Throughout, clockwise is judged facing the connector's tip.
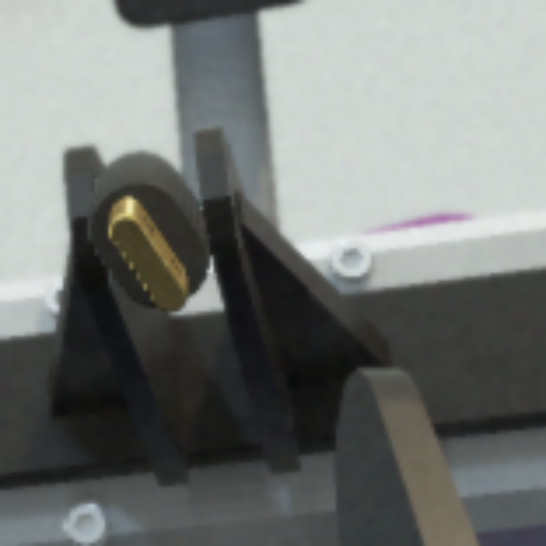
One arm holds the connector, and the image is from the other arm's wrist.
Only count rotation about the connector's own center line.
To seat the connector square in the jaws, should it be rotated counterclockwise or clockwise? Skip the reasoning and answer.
clockwise

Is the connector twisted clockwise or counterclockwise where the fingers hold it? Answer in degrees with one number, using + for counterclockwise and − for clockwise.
24
